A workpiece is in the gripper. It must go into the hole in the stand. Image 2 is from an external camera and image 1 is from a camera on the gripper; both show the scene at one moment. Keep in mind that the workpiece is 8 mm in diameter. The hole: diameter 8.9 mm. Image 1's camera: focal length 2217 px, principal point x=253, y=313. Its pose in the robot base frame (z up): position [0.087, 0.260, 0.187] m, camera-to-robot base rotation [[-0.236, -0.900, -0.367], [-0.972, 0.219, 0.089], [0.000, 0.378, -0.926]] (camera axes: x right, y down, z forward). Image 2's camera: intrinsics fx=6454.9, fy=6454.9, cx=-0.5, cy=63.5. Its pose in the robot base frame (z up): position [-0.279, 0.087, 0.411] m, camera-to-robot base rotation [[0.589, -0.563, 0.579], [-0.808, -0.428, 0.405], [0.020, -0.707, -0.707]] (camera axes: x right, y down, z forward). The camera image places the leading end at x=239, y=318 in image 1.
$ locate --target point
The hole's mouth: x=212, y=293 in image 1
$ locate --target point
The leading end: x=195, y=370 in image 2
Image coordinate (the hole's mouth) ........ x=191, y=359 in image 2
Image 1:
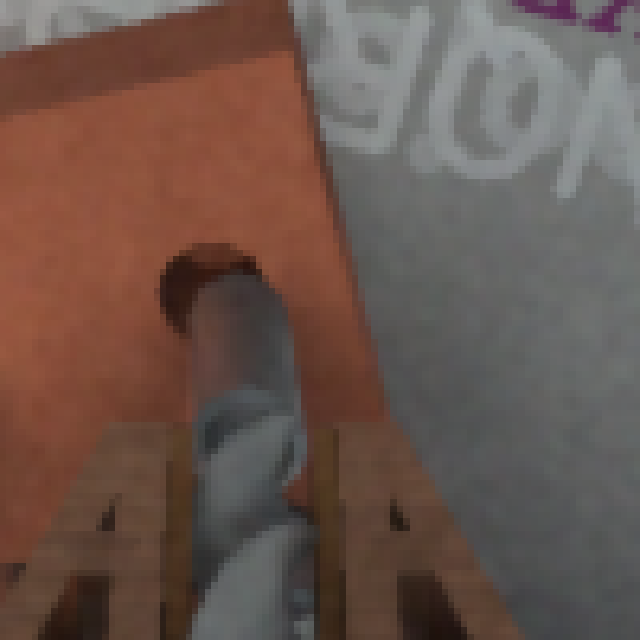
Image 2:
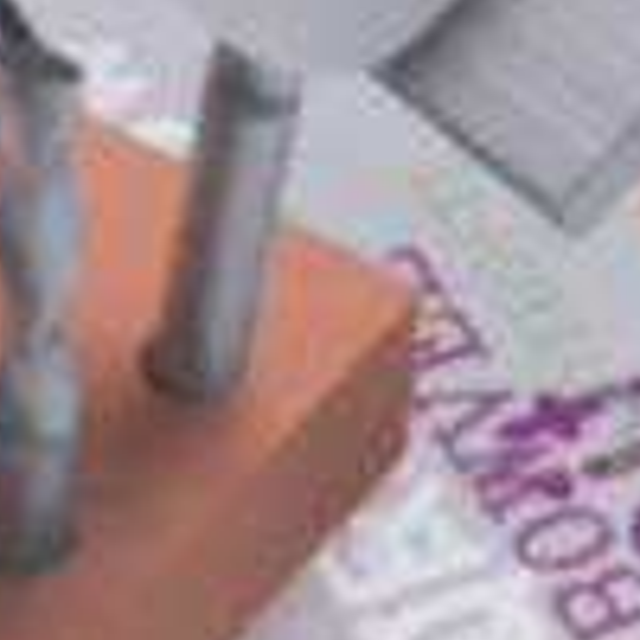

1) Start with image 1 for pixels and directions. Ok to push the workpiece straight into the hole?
No. Swing the workpiece's tail end 7 deg farther from the camera, pivoting on its leading end. Move the workpiece 2.2 mm left and 1.5 mm closer to the camera. Then push it straight in.
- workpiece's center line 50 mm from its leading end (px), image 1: x=254, y=548
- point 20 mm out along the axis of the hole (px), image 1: x=208, y=396
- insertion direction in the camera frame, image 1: [0.00, -0.38, 0.93]
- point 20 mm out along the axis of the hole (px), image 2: x=201, y=190
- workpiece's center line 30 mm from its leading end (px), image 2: x=251, y=98
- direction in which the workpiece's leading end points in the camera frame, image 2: [-0.12, 0.74, 0.66]
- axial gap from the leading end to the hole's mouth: 1.6 mm
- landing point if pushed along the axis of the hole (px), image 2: x=194, y=383
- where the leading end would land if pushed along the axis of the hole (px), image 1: x=239, y=311
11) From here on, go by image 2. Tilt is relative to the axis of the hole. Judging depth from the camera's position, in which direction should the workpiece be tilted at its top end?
Toward the camera's position
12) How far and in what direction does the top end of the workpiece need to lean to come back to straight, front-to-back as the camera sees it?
4° toward the camera
